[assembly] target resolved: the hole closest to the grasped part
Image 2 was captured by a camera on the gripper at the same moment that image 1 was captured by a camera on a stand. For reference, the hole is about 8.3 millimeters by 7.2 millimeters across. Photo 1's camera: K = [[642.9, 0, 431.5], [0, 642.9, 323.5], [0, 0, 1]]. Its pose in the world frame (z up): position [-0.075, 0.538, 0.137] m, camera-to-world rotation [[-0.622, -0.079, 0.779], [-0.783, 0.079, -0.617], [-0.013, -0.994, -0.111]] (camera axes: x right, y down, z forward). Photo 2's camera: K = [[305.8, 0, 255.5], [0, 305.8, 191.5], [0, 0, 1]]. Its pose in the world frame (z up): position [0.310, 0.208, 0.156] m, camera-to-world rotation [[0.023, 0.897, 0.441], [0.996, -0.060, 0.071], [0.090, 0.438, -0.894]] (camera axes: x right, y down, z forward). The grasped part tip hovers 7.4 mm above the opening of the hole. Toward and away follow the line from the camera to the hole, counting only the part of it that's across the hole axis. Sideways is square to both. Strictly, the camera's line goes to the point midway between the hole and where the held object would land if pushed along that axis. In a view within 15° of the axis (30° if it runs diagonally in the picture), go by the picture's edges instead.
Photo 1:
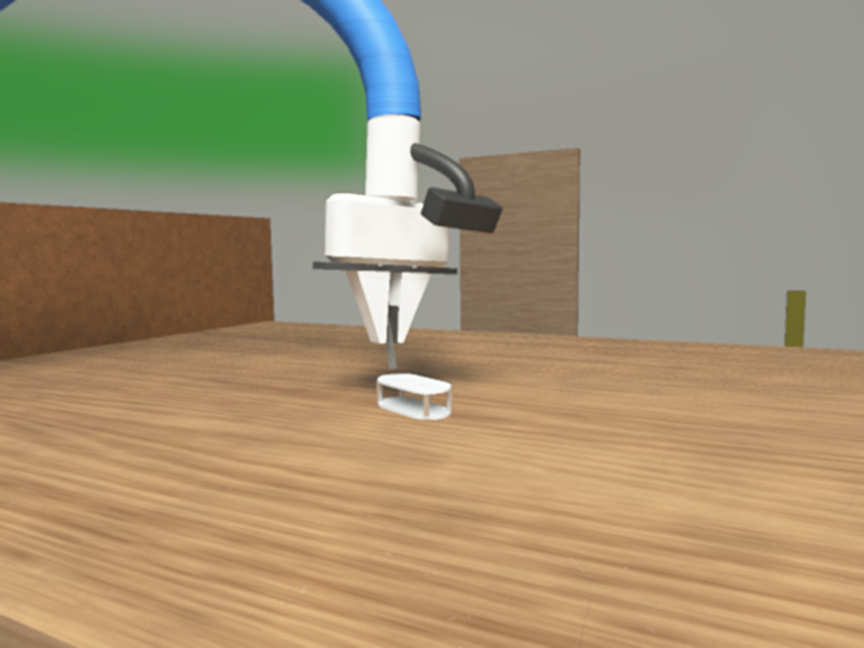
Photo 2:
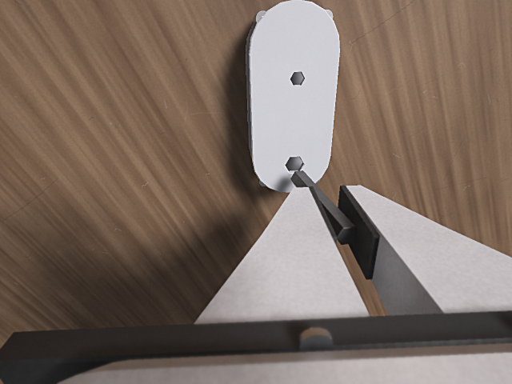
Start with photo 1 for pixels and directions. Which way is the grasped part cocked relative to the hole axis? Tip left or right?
Right

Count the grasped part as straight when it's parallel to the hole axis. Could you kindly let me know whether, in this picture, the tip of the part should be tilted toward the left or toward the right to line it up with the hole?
The tip should be tilted toward the left.

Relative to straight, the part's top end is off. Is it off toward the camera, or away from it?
toward

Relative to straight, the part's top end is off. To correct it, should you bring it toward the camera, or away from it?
away

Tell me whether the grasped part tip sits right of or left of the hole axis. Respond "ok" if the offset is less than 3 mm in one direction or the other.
ok

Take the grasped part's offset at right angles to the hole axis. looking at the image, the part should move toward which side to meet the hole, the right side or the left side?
the right side

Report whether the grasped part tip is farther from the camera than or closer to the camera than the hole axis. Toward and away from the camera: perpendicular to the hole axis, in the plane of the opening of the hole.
Farther

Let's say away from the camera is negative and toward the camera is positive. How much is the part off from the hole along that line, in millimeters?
-2.0 mm
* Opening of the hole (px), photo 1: (394, 377)
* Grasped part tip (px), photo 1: (392, 368)
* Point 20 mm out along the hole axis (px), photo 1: (394, 354)
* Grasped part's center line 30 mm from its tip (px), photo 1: (387, 333)
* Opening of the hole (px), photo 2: (294, 165)
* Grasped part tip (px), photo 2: (298, 177)
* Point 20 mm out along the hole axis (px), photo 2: (305, 184)
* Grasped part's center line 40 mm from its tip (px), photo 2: (343, 230)
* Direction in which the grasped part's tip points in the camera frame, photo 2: [-0.22, -0.44, 0.87]
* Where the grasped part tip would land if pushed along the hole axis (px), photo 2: (294, 170)
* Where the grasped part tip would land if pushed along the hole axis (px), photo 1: (392, 377)

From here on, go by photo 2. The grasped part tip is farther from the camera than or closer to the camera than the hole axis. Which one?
Farther
